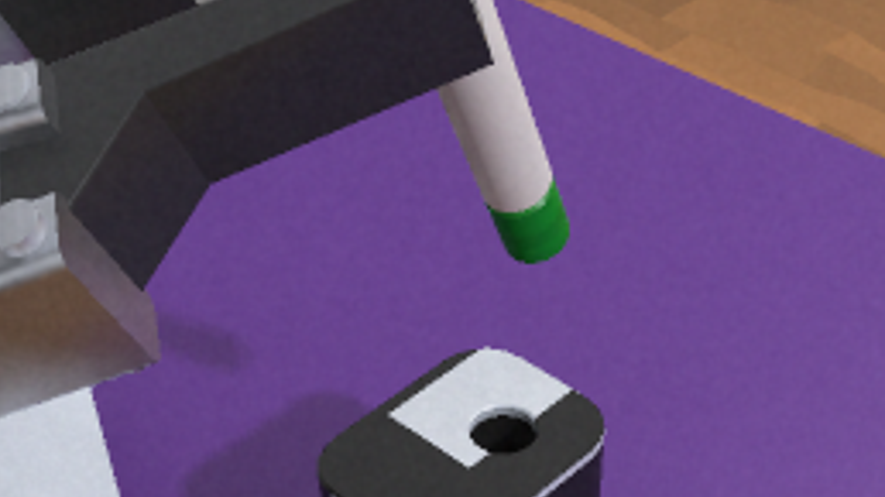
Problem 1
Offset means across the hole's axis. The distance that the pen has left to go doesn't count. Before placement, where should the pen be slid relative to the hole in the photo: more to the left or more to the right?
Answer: It should be slid more to the left.
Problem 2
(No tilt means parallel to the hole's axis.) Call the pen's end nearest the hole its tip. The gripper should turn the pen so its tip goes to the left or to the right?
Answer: So the tip goes to the left.
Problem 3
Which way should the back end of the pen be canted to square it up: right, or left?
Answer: It should be canted right.
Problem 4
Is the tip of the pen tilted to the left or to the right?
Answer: The tip is tilted to the right.
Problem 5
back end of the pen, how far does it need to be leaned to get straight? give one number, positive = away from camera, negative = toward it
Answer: +18°
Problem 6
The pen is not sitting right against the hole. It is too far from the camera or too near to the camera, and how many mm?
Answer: Too far from the camera, by 1.1 mm.
